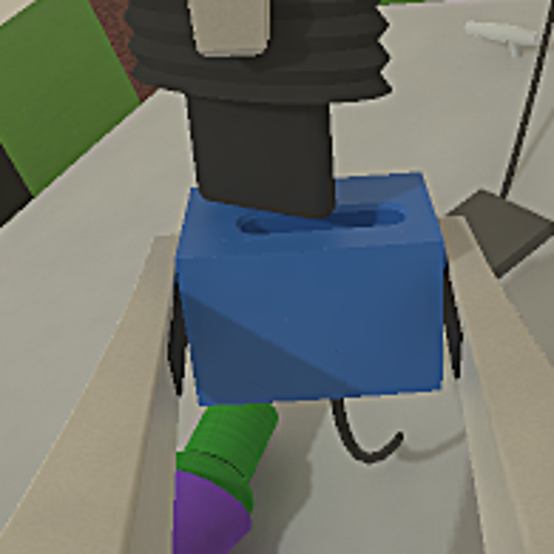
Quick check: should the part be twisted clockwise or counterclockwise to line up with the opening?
counterclockwise
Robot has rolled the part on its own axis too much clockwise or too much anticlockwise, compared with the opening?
clockwise
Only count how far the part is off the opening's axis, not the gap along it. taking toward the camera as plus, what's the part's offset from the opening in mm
-5.4 mm
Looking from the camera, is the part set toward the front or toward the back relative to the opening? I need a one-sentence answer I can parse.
It is set toward the back.
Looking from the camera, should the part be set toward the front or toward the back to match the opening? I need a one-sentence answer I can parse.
It should be set toward the front.
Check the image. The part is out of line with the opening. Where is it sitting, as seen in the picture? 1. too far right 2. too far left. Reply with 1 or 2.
2
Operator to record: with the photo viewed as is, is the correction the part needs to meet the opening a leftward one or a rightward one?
Rightward
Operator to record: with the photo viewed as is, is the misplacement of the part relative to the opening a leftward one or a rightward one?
Leftward
